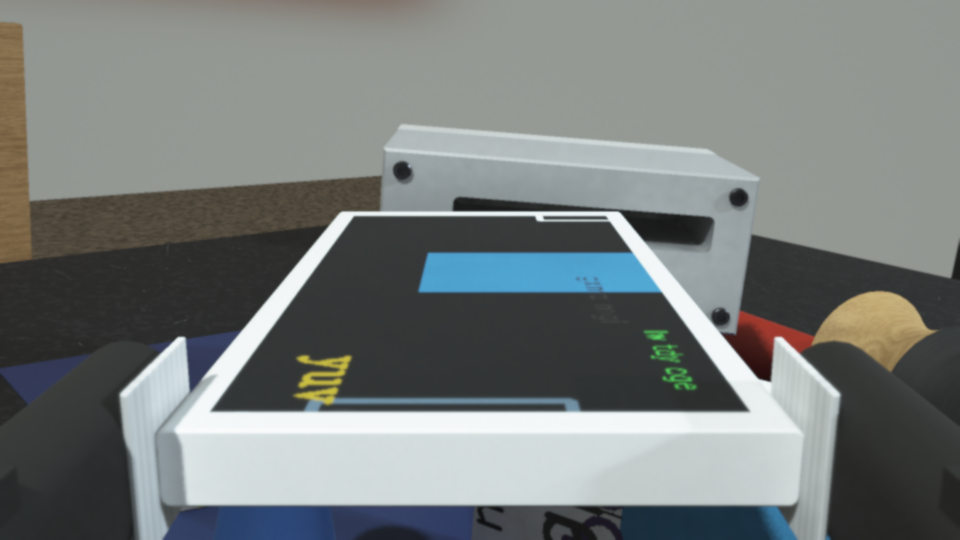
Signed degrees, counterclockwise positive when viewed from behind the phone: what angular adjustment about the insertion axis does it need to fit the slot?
-5
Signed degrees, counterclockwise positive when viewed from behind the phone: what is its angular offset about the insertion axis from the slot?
+5
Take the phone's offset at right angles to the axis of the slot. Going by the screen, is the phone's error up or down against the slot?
The error is up on the screen.
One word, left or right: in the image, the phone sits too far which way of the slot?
left
